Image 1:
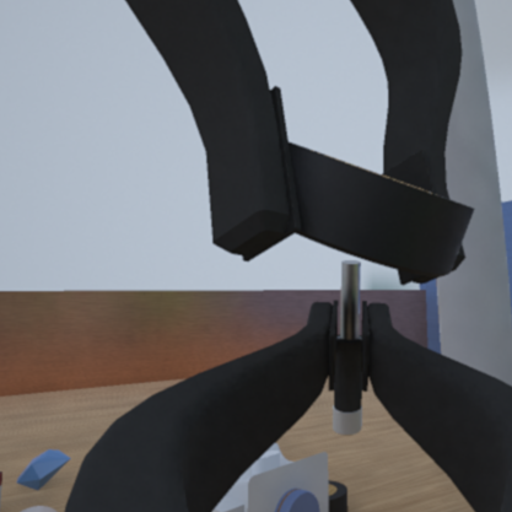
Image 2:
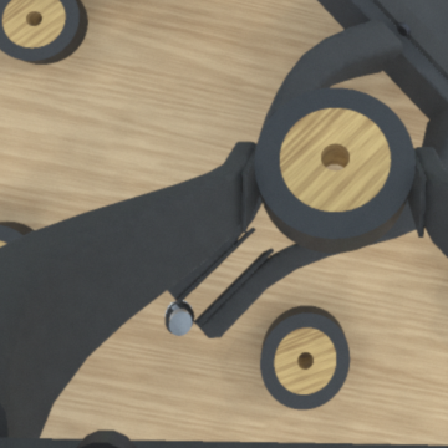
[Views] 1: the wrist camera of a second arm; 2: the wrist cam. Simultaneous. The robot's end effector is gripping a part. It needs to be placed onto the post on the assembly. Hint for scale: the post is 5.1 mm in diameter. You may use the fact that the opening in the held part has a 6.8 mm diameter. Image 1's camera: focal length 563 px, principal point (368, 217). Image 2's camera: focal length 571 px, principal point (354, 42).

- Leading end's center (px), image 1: (350, 238)
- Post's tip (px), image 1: (351, 262)
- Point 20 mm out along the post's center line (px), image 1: (352, 186)
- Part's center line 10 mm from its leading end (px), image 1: (369, 185)
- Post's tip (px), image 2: (180, 323)
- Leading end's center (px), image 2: (334, 177)
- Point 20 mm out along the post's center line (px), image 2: (182, 329)
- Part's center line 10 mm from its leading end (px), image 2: (335, 161)
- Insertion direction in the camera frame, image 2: [-0.28, 0.37, 0.88]
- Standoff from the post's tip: 14 mm
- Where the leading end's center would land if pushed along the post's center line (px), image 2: (322, 185)
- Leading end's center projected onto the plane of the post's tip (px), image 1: (348, 313)

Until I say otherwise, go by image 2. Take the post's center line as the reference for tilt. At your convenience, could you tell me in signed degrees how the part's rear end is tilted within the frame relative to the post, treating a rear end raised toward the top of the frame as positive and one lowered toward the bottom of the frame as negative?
+12°

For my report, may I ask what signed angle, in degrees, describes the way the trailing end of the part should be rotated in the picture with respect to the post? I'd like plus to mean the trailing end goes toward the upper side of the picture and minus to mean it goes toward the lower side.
-12°

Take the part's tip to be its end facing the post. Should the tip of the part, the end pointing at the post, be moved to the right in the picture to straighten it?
No

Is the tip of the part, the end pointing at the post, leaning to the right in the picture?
Yes

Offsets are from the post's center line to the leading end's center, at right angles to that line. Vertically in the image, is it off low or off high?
High

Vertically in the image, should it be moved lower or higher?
Lower

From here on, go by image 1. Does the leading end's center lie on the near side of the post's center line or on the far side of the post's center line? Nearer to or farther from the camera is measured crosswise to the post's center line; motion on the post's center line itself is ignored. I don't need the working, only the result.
Near side
